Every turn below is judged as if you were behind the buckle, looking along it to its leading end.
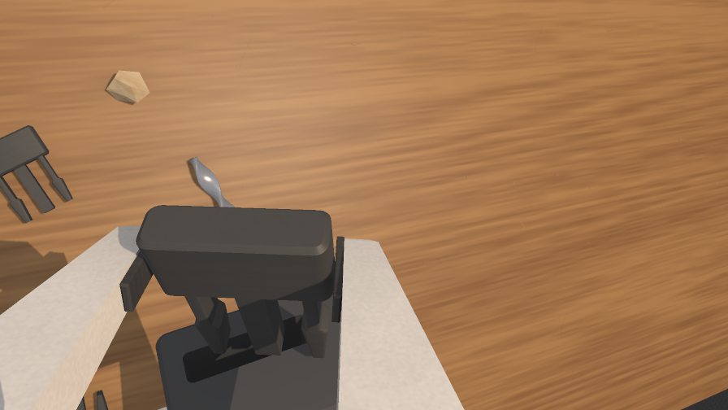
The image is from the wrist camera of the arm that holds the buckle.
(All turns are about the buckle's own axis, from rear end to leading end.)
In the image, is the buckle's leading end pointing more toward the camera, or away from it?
Away
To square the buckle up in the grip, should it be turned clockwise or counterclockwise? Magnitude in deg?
Counterclockwise, 2 degrees
